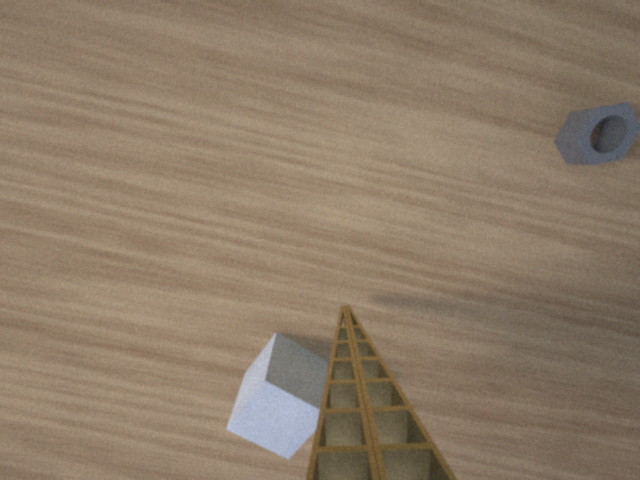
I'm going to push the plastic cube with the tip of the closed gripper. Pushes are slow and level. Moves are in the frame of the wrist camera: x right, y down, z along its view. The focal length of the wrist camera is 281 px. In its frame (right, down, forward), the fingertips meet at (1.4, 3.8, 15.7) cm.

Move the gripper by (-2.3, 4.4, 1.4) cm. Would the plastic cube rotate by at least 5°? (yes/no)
yes
